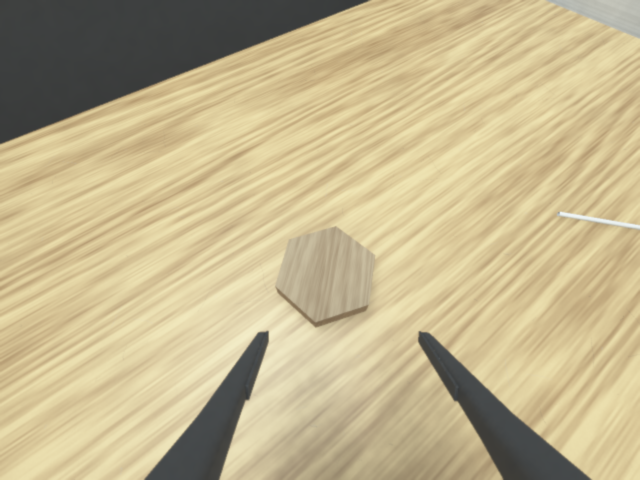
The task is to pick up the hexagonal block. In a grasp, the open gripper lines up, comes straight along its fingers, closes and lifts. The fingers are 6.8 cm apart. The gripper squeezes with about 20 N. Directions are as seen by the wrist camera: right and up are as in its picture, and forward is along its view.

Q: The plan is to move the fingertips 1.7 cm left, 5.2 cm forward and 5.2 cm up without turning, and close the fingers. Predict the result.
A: The fingers miss it, and close on air.
